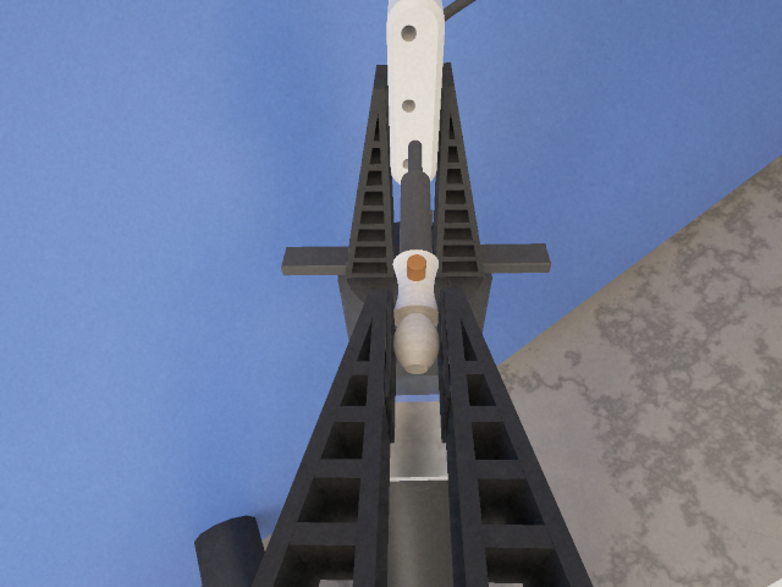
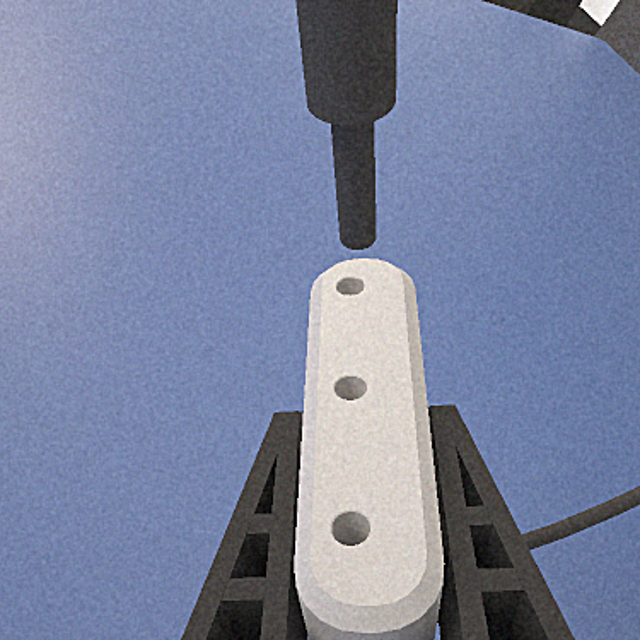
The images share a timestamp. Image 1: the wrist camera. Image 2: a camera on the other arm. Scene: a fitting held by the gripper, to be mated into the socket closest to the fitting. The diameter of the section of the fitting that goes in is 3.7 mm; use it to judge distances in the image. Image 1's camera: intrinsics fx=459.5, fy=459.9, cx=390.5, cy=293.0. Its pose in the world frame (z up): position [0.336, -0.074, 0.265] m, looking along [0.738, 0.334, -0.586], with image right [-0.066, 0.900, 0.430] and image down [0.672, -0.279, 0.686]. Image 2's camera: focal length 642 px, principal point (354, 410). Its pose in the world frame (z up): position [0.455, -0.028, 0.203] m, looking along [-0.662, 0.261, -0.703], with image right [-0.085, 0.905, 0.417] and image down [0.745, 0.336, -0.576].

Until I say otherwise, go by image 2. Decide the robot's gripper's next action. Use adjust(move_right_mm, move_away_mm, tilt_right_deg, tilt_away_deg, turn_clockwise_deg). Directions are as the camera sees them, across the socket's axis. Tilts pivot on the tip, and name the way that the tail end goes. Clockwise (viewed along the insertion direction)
adjust(-1.7, 0.0, 0, 6, 0)
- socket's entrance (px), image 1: (408, 106)
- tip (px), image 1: (415, 145)
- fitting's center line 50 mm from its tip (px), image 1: (416, 299)
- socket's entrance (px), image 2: (350, 387)
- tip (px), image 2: (358, 238)
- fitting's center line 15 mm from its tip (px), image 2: (350, 91)
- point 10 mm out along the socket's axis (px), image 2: (346, 327)
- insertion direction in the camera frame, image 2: [0.04, 0.65, 0.76]
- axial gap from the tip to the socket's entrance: 21.8 mm
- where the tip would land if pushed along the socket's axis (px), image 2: (364, 386)
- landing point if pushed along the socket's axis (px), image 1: (414, 106)
